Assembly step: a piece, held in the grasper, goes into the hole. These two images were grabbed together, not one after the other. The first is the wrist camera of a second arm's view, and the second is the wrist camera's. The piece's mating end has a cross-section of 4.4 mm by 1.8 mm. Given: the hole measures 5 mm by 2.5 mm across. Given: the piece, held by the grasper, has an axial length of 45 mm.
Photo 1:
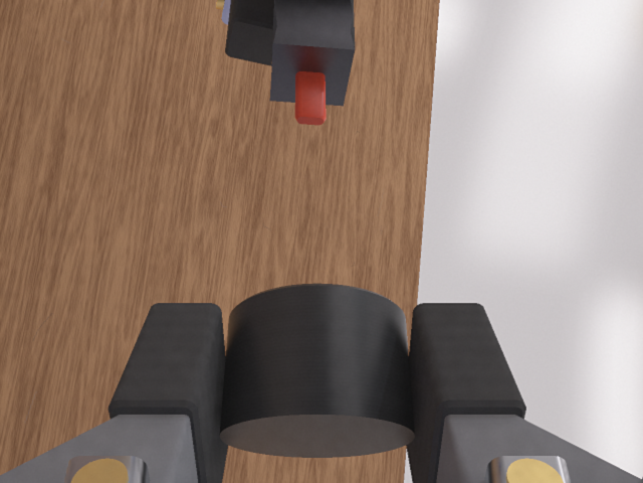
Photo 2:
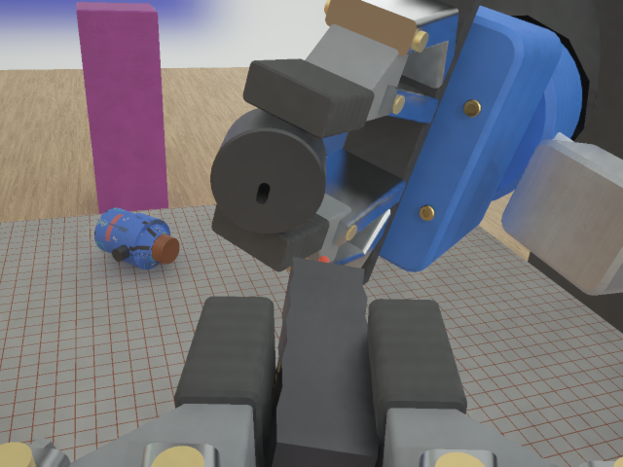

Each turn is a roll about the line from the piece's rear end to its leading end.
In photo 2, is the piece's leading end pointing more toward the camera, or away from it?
Away
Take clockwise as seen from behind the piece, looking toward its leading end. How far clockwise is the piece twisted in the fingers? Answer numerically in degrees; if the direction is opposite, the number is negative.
10
